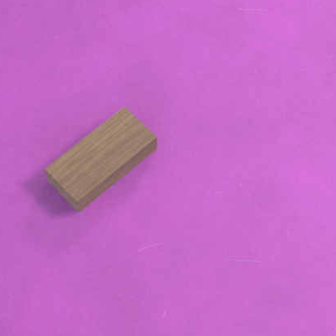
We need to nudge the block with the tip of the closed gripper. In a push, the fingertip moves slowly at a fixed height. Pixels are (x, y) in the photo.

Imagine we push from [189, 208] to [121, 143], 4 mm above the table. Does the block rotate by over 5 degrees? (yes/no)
yes
